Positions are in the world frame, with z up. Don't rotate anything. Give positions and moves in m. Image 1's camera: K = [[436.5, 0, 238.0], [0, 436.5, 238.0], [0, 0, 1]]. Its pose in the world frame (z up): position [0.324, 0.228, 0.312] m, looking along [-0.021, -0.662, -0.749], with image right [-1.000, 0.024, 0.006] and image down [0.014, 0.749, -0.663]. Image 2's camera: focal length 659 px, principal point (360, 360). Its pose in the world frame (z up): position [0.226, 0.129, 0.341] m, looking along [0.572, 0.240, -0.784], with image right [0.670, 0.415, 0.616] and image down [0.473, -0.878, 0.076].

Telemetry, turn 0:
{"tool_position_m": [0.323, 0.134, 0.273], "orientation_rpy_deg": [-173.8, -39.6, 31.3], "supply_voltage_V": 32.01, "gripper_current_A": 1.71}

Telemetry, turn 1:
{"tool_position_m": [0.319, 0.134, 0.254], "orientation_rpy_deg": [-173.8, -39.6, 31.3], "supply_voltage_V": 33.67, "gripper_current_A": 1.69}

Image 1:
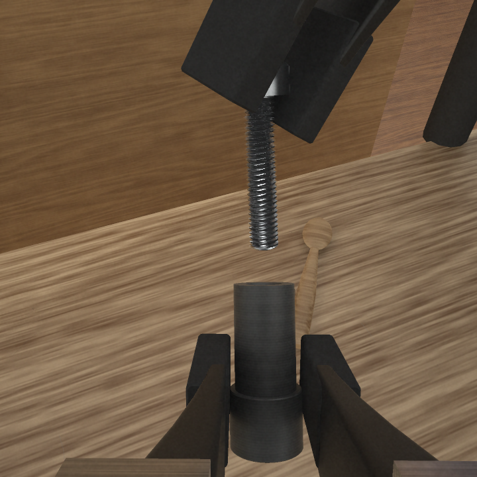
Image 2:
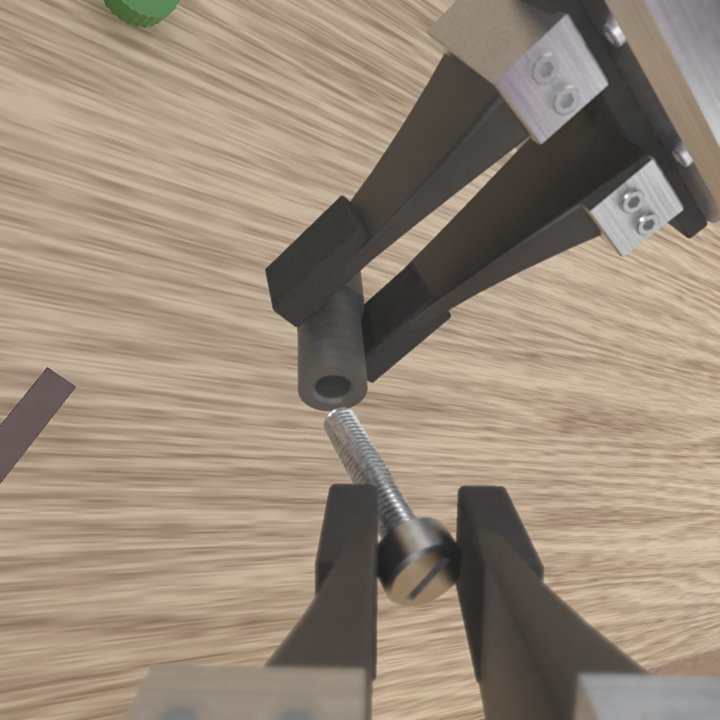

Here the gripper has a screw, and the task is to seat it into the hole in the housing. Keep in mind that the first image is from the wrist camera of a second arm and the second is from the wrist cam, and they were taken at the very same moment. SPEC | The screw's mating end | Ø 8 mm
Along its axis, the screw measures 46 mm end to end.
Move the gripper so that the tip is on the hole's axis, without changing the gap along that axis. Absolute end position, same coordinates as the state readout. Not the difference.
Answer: [0.319, 0.133, 0.253]

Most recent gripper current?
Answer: 1.69 A

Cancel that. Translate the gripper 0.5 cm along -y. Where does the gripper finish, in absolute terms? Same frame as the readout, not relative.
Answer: [0.319, 0.129, 0.254]
